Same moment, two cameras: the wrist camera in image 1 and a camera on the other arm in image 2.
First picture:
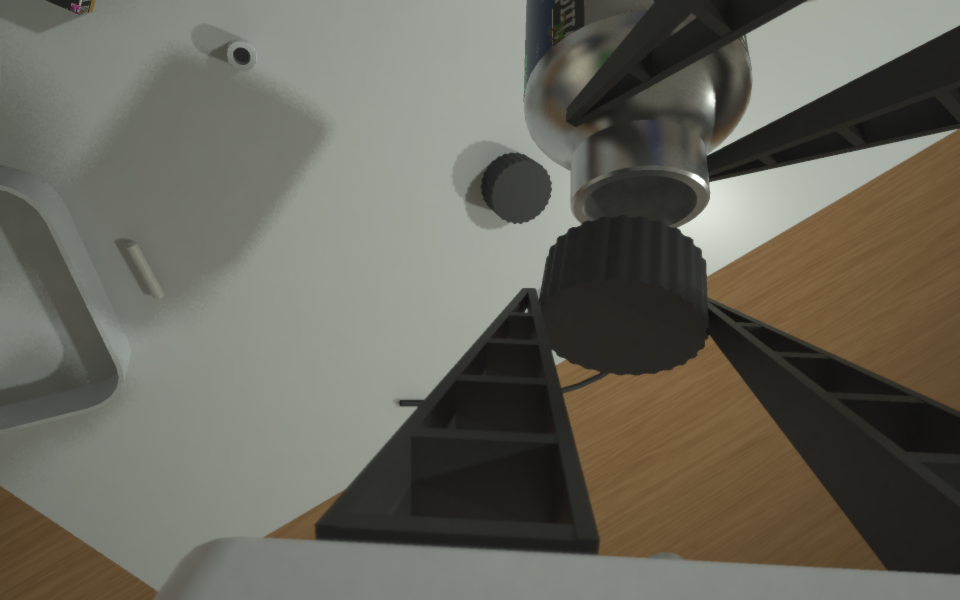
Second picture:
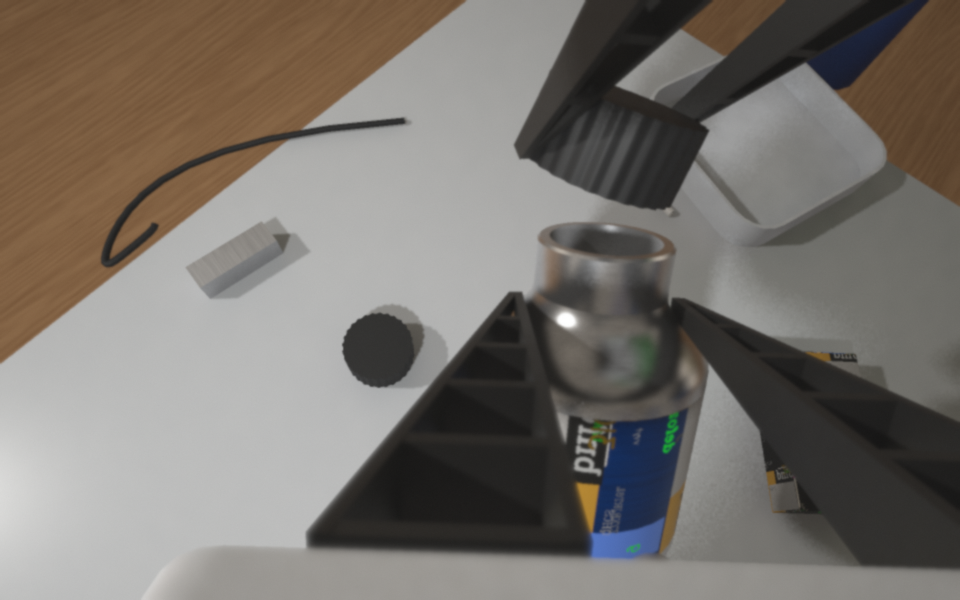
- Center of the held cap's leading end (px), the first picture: [623, 271]
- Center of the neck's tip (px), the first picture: [638, 206]
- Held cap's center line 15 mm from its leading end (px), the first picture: [620, 314]
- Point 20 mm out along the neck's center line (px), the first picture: [642, 272]
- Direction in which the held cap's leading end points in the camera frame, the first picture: [0.20, -0.79, 0.58]
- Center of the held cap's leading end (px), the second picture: [596, 173]
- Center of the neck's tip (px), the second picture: [605, 238]
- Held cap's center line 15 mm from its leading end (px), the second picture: [619, 120]
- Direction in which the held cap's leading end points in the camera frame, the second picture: [-0.31, 0.83, 0.47]
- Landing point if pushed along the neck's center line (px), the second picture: [590, 229]
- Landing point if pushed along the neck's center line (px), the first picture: [621, 221]
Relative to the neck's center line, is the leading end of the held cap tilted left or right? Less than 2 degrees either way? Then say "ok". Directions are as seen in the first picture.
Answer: Right
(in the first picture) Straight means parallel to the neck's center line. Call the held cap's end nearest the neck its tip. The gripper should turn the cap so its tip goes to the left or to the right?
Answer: So the tip goes to the left.
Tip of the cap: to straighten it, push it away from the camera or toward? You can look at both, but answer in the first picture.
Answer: Toward
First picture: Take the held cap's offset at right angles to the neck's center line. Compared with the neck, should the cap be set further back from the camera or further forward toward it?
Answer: Further forward
